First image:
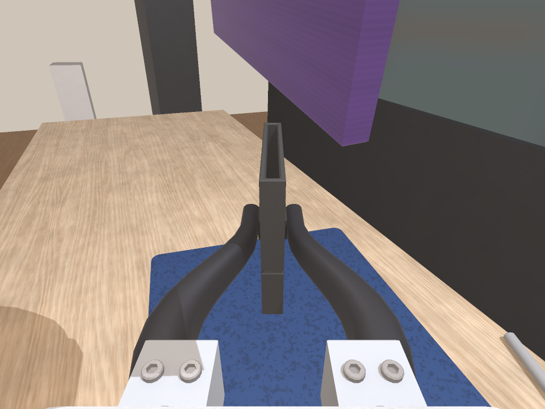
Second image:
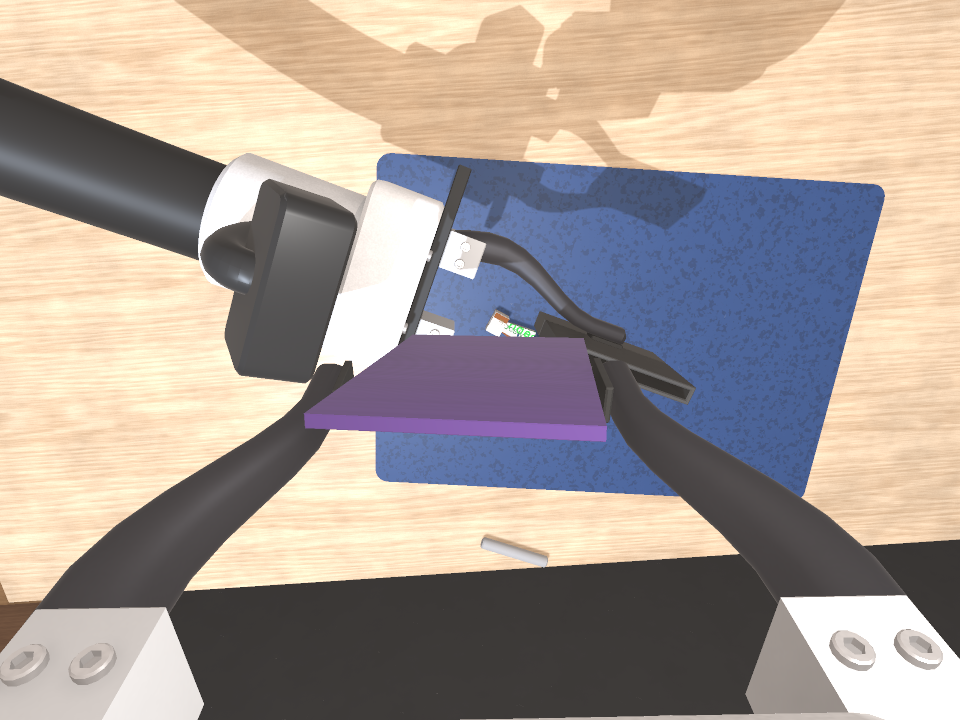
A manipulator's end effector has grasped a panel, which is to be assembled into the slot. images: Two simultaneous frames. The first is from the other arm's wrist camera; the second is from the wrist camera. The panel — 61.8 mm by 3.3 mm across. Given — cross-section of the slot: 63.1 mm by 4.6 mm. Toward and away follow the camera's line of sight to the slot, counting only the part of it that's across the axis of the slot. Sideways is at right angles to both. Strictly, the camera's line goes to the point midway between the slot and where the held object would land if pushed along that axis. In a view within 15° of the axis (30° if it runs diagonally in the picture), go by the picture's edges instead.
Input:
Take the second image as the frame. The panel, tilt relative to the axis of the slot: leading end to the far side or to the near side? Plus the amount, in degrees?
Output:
Far side, 6.9°
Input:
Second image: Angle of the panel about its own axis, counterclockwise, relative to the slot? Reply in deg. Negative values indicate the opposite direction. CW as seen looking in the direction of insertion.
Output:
+20.6
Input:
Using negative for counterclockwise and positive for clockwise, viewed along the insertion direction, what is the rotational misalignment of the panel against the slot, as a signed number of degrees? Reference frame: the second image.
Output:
-20.6°
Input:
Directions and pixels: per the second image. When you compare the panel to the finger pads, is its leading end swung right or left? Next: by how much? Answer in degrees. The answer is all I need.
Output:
Right, 8.5°
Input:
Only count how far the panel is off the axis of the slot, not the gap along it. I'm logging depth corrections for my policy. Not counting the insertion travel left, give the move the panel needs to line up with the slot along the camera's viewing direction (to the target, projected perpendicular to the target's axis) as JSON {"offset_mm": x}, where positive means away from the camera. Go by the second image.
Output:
{"offset_mm": 50.6}
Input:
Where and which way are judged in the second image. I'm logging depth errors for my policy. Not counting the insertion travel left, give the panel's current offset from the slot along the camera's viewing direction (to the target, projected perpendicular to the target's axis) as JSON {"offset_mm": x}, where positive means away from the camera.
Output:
{"offset_mm": -50.6}
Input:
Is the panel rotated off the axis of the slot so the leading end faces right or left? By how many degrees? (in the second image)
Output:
Right, 5.7°
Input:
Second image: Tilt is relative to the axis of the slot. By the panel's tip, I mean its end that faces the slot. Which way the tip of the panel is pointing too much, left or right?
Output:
It points too much to the right.
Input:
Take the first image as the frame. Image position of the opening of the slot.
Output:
x=272, y=144
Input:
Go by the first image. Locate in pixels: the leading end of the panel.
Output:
x=260, y=66
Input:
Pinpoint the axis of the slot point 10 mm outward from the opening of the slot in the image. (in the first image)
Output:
x=272, y=120
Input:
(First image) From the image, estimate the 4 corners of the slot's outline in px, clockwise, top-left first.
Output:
x=267, y=123, x=277, y=123, x=279, y=177, x=265, y=177
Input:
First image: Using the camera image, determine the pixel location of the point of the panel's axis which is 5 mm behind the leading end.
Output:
x=259, y=34
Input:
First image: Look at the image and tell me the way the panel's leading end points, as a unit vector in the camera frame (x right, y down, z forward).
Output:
[-0.01, 0.78, 0.63]
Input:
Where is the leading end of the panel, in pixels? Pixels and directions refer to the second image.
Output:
x=496, y=340
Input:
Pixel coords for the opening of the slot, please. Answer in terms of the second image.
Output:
x=623, y=372
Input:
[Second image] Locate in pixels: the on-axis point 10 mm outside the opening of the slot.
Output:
x=630, y=379
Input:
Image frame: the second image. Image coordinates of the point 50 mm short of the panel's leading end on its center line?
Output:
x=477, y=375
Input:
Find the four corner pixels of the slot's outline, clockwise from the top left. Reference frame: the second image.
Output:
x=559, y=343, x=690, y=390, x=686, y=399, x=555, y=353
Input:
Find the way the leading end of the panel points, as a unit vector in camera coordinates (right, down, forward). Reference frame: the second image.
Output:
[0.13, -0.23, 0.96]
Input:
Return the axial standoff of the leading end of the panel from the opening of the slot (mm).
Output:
36.0 mm
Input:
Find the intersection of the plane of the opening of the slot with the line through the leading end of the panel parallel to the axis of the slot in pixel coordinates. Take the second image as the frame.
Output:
x=492, y=320
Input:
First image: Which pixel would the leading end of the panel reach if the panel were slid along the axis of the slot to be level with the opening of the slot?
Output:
x=263, y=232
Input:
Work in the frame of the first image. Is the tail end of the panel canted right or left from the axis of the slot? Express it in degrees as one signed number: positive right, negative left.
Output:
+0.2
